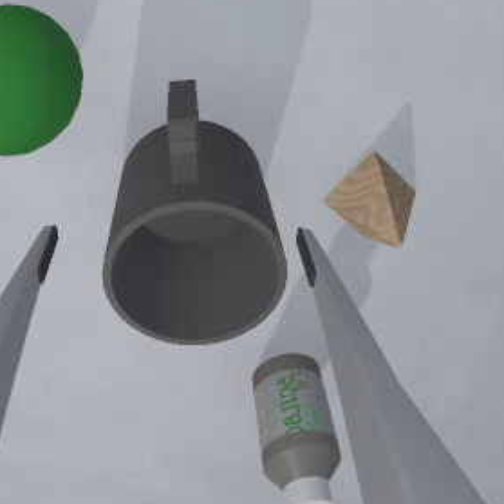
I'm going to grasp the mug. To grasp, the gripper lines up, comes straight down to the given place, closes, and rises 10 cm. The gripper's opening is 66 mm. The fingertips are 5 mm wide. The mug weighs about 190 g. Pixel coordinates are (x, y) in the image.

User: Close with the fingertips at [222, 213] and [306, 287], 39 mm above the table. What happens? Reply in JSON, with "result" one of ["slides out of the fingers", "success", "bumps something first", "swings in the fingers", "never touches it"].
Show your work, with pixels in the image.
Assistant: Way in: clear.
The fingers overlap it by 43 mm from their tips.
Width at the pads: 6 mm
Once gripped, the pads press on it head-on.
Weight: about 190 g
Center of mass: [192, 209], 40 mm horizontally from the middle of where it's gripped
The pads can hold that.
Answer: {"result": "success"}
